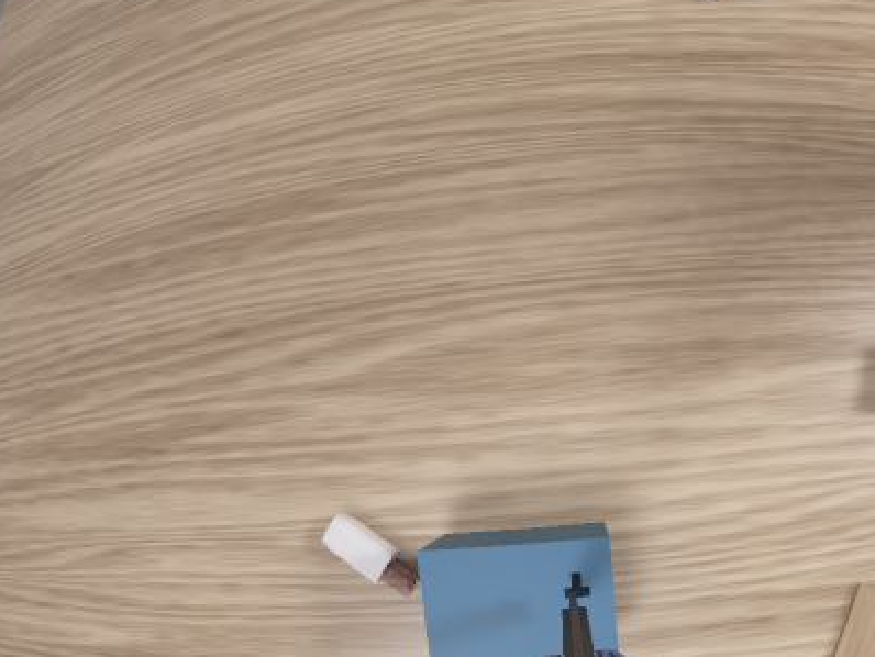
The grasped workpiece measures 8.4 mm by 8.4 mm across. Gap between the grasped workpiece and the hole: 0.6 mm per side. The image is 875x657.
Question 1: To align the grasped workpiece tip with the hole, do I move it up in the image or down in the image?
up

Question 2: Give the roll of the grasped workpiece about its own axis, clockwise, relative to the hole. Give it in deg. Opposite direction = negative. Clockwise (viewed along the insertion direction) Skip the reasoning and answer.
-1

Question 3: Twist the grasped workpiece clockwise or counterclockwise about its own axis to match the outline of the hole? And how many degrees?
1 deg clockwise

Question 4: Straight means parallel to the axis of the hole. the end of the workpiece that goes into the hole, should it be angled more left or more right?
right

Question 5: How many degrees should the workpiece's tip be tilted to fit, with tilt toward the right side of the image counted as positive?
2°

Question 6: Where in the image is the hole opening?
(576, 585)

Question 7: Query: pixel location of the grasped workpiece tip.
(573, 603)

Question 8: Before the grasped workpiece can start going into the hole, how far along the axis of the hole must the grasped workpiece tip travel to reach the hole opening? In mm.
Unclear when looking along the axis: about 5 to 30 mm. A side view would settle it.

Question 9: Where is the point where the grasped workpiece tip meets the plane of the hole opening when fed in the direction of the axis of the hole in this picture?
(574, 594)
